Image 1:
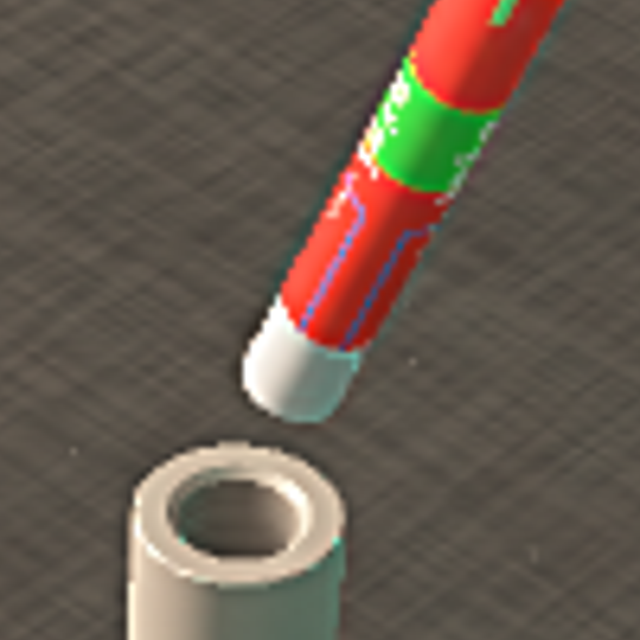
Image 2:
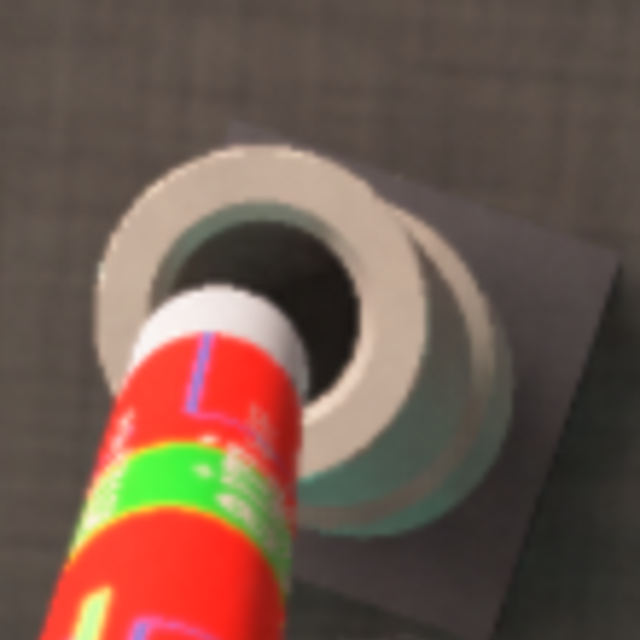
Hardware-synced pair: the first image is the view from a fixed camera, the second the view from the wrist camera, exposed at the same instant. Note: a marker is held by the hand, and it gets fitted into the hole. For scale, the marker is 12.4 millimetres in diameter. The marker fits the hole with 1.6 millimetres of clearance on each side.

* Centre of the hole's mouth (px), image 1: (238, 512)
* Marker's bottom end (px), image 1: (287, 388)
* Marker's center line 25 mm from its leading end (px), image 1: (362, 252)
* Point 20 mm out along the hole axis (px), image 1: (245, 388)
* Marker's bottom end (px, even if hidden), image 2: (221, 370)
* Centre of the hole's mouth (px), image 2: (261, 317)
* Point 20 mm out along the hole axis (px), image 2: (220, 289)
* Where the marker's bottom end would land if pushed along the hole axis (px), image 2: (268, 394)
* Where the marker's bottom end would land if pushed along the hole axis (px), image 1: (279, 531)
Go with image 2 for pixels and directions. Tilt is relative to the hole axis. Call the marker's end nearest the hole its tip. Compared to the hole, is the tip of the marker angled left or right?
Left.
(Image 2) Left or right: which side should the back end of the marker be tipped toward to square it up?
Left
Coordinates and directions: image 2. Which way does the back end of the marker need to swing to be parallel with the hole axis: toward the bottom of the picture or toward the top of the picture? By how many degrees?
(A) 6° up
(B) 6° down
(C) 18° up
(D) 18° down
C
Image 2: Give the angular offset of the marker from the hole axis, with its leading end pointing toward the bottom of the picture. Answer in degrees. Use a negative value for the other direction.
-18
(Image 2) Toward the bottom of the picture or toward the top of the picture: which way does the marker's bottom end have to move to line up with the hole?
Up
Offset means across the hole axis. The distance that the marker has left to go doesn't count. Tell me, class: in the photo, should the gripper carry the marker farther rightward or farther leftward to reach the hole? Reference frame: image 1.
It should carry it farther leftward.
